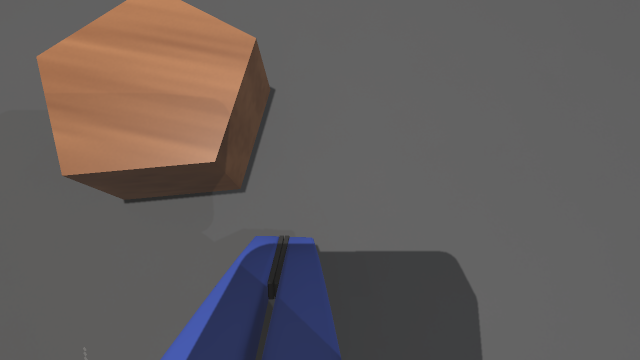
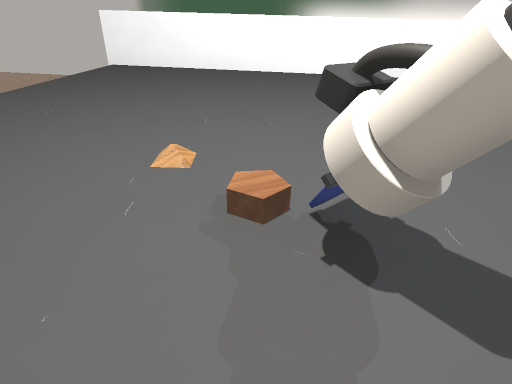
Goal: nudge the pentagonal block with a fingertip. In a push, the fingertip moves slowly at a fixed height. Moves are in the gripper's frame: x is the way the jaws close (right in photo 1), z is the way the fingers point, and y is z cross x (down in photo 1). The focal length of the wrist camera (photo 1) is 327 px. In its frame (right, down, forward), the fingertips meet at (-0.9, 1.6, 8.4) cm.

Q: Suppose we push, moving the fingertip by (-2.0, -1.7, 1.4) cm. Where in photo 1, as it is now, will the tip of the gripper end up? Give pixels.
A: (216, 160)

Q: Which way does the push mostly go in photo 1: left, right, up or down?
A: up

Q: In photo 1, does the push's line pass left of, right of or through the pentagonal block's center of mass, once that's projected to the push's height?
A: Through it

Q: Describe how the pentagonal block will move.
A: It slides along with almost no turn.

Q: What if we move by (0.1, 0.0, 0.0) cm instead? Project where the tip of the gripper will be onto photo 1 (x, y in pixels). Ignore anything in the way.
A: (288, 242)

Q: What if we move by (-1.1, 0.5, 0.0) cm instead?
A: (242, 257)
